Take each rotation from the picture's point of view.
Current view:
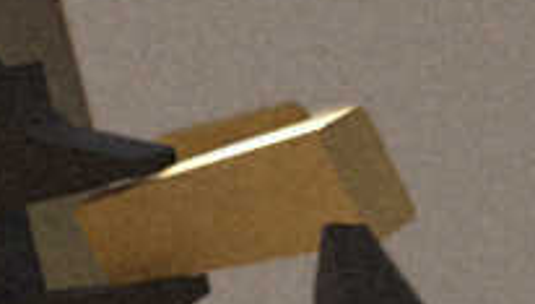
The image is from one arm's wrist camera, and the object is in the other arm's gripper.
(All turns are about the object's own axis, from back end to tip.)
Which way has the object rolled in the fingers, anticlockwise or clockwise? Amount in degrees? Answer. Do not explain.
13 deg anticlockwise
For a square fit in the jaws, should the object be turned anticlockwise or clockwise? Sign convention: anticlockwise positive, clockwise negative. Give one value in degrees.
-13
